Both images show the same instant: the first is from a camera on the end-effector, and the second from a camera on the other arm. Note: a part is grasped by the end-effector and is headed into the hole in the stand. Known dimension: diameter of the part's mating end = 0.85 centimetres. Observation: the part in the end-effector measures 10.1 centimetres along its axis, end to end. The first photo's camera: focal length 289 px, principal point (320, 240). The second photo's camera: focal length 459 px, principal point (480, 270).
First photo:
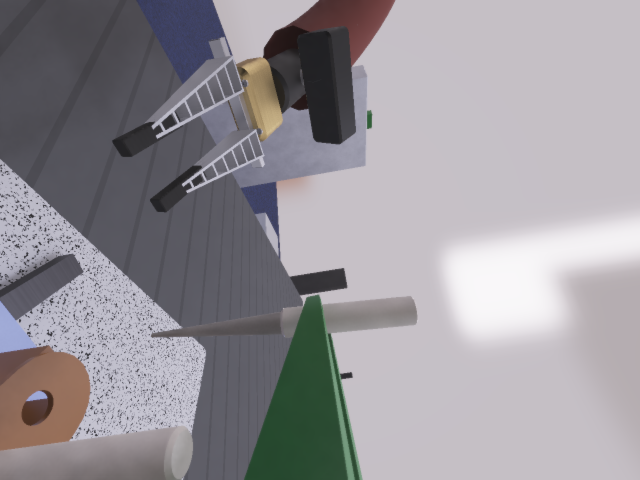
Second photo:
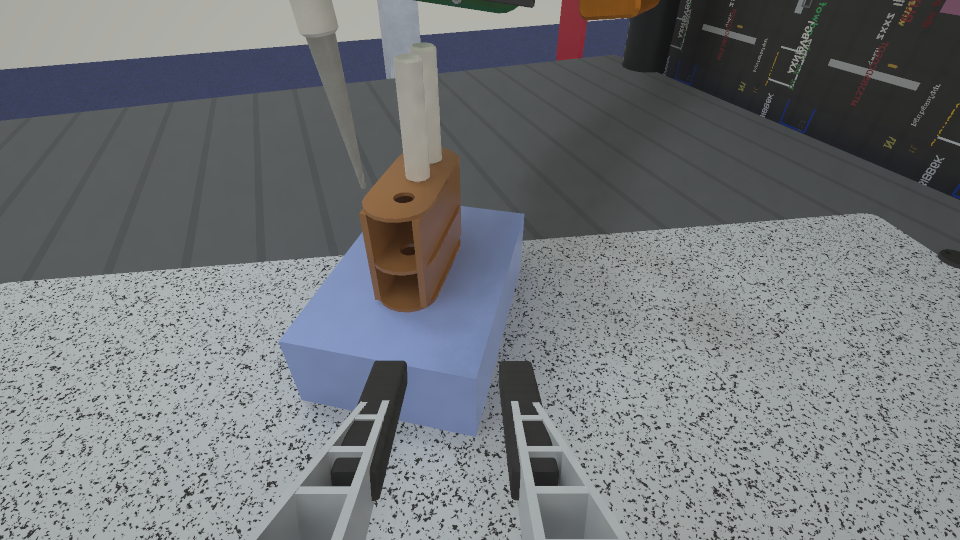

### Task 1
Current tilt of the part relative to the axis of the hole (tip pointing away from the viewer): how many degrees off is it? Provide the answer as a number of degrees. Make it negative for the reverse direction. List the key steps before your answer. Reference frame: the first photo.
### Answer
If it were straight, the part would be seen about 56° from end-on
It's seen about 61° from end-on
Its tail end leans 61 - 56 = 5° away from the viewer, so its tip points toward the viewer
So: -5
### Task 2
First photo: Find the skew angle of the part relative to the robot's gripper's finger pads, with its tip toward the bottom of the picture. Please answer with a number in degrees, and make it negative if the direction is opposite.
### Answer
-10
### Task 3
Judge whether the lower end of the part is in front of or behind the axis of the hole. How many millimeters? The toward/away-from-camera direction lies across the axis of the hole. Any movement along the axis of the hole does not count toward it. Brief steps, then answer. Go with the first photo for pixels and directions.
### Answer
The first photo: tip at (152, 335), hole at (38, 407)
The second photo: tip at (363, 187), hole at (404, 197)
Let g be the gap along the axis, d the offset away from the first photo's camera, and s the offset downward in the first photo
s ≈ -17.1 mm
In the first photo it looks 27.9 mm out along the axis: 0.69 g + 0.72 d + 0.07 s = 27.9
In the second photo it looks 4.6 mm out along the axis: 0.87 g - 0.19 d + 0.45 s = 4.6
Solving: g = 19.0 mm, d = 22.2 mm
So: behind, 22.2 mm
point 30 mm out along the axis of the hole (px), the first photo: (136, 393)
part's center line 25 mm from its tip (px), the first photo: (218, 329)
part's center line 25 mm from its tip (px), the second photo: (343, 117)
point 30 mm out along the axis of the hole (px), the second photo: (396, 128)
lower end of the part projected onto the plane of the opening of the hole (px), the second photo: (371, 232)
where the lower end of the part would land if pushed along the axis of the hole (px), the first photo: (104, 342)
